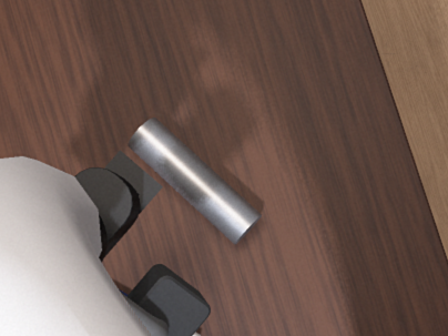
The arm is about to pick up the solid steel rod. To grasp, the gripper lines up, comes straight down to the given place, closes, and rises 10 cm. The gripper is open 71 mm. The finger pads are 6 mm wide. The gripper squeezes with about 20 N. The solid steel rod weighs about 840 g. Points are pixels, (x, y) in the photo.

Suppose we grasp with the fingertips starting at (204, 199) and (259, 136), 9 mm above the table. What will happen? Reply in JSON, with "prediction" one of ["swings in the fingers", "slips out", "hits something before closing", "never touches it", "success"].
{"prediction": "hits something before closing"}
